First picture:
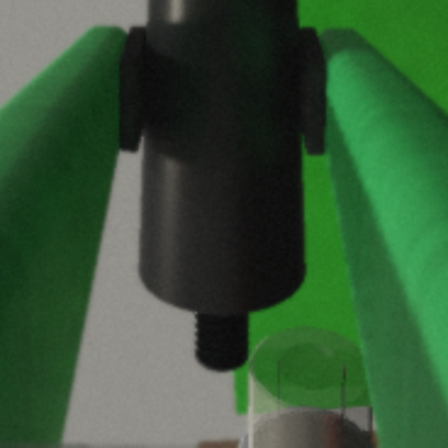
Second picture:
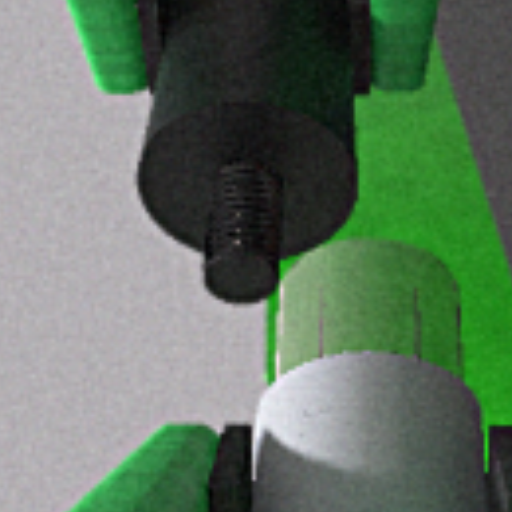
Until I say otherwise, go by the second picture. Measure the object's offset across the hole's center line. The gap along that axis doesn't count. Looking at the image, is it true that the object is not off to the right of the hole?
Yes

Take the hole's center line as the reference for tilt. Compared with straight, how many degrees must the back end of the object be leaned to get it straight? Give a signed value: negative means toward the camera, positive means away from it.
-3°

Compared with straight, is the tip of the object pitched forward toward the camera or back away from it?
The tip is pitched forward toward the camera.
